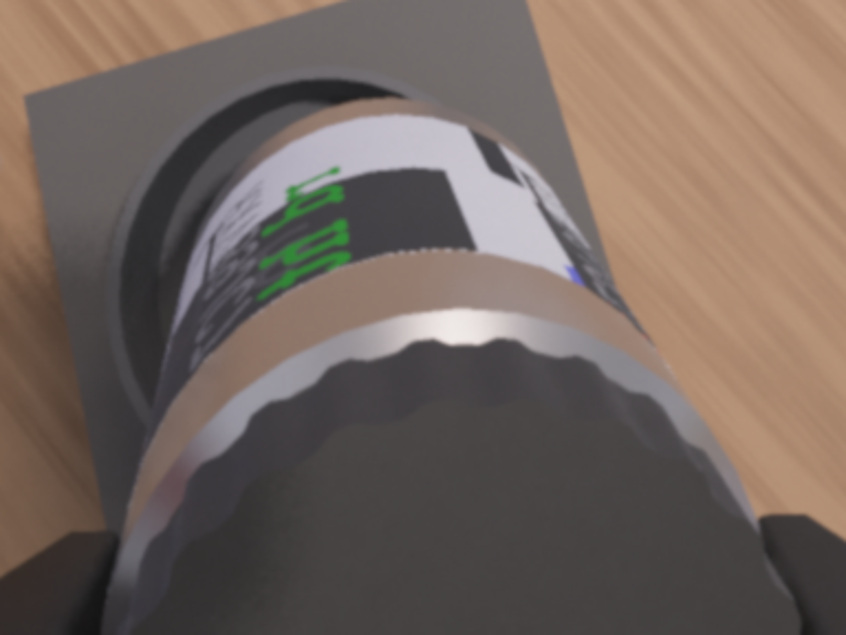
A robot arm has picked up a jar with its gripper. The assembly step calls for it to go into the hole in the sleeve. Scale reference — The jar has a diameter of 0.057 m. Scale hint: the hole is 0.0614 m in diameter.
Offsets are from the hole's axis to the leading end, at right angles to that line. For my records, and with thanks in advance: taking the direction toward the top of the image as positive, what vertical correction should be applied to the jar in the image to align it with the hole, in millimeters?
+1.4 mm

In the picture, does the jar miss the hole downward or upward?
It misses downward in the picture.

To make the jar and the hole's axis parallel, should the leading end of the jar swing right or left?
Right

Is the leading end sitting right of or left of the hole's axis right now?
Right

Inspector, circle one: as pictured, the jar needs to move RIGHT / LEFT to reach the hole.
Left

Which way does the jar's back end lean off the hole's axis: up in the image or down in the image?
Down

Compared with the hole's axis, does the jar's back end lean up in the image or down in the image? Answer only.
Down

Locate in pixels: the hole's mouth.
(318, 277)

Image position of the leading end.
(383, 289)

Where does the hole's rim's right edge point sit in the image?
(514, 277)

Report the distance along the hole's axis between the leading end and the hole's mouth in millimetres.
Unclear from nearly end-on: probably 1 to 25 mm. A side view would settle it.

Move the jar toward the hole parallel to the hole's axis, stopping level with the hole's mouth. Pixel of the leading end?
(387, 287)
